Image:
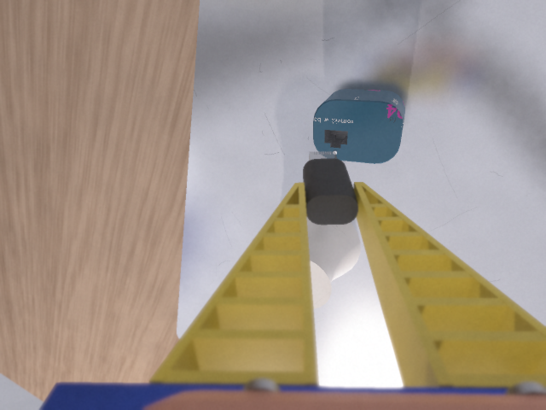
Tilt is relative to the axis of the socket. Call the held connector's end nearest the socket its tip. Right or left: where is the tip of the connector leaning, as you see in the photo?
left

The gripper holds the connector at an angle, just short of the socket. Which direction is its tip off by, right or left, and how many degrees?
Left, 18 degrees
